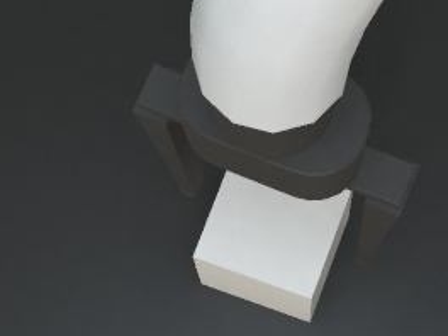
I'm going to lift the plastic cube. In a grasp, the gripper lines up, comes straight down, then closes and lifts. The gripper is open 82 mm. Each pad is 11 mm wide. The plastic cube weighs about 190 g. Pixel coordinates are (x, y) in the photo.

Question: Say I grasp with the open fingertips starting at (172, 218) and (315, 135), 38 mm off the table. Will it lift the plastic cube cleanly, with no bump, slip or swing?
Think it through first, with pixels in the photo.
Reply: Way in: clear.
The fingers overlap it by 21 mm from their tips.
They meet a corner or a slope.
That's too steep for friction to hold.
Answer: No
